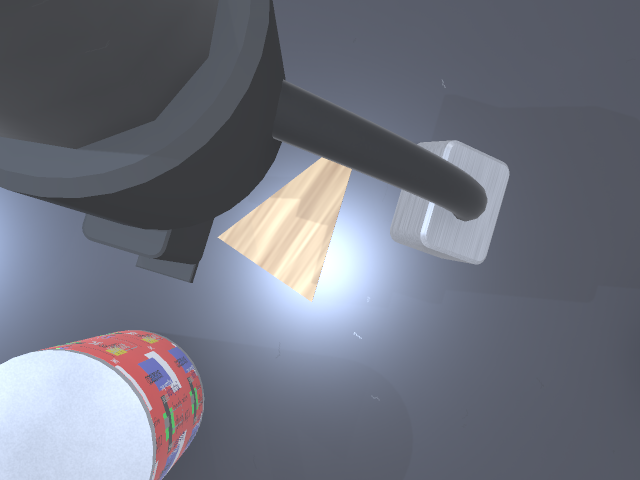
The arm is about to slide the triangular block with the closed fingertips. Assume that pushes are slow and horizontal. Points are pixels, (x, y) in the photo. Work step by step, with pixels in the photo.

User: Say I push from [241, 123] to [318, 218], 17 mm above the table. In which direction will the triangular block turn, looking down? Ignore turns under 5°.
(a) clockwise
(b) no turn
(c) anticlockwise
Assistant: Center of mass: [299, 224]
Looking along the push, its line passes 9 mm left of the center of mass.
Pushing on the left turns it clockwise.
Answer: a
